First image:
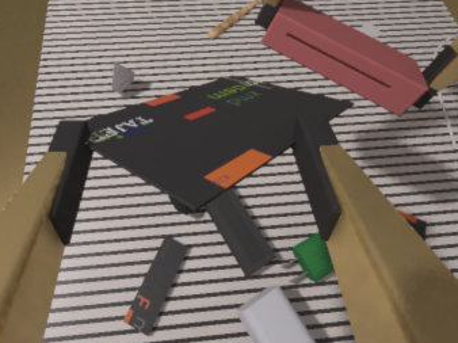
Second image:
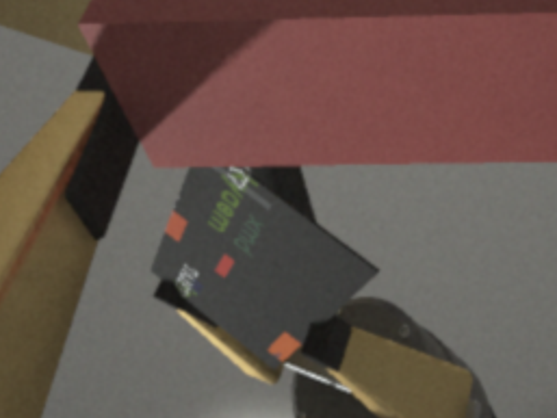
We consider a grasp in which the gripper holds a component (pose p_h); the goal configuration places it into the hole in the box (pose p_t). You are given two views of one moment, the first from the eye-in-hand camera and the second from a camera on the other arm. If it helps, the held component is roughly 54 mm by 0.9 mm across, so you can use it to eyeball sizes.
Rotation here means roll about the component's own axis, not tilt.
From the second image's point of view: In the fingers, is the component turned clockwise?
no

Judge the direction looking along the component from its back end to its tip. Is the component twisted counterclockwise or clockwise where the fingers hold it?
clockwise
